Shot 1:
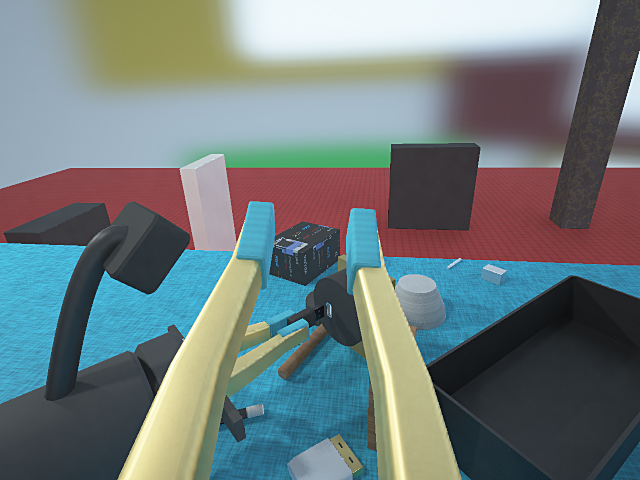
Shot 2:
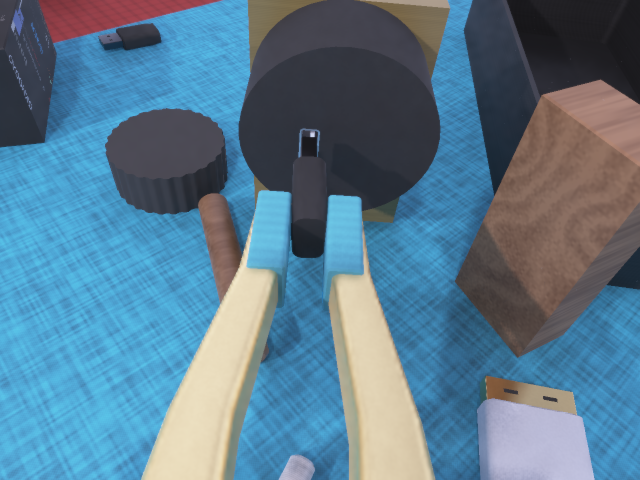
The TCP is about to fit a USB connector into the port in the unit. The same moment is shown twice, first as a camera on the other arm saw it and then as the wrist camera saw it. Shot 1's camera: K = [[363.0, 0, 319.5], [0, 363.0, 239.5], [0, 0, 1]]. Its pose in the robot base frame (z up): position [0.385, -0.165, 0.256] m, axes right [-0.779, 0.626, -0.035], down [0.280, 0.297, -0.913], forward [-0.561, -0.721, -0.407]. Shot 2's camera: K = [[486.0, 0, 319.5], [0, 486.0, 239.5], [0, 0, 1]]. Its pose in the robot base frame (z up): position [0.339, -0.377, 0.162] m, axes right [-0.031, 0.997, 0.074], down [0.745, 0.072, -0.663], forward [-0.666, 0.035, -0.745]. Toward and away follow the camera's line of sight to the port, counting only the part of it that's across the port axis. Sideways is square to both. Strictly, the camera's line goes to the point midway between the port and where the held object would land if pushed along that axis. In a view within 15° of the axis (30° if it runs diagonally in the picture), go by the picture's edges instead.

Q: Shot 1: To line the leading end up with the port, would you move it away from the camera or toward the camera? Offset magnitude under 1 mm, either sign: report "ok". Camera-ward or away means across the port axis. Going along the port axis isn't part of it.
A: away

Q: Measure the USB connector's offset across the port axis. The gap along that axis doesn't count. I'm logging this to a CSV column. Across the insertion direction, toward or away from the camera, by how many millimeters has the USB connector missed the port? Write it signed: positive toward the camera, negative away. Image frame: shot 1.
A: 2.6

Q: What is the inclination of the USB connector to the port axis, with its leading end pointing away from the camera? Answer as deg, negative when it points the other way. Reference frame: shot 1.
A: 2

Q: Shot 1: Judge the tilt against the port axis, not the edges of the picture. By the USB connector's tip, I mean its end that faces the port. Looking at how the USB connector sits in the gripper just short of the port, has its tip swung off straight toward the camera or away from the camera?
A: Its tip has swung 2° away from the camera.

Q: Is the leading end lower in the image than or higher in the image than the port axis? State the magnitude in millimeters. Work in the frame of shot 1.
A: higher, 2.7 mm

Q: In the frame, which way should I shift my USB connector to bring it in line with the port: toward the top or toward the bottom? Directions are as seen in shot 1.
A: bottom
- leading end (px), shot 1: (322, 309)
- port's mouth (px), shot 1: (329, 310)
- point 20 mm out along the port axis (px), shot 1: (311, 318)
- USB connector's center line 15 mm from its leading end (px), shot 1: (309, 317)
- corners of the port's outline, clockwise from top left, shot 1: (327, 302), (330, 305), (331, 317), (327, 314)
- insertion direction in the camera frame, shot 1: [0.78, -0.28, 0.56]
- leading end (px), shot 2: (308, 152)
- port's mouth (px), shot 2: (308, 146)
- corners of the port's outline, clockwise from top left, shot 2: (301, 129), (318, 131), (315, 162), (299, 161)
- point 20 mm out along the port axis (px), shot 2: (305, 188)
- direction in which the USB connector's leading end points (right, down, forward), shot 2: [-0.01, -0.75, 0.66]
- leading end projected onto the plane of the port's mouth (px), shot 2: (309, 137)
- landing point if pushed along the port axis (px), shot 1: (329, 306)

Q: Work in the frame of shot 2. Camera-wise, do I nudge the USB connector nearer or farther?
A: farther

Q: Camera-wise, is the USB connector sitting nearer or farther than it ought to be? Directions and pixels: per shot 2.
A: nearer
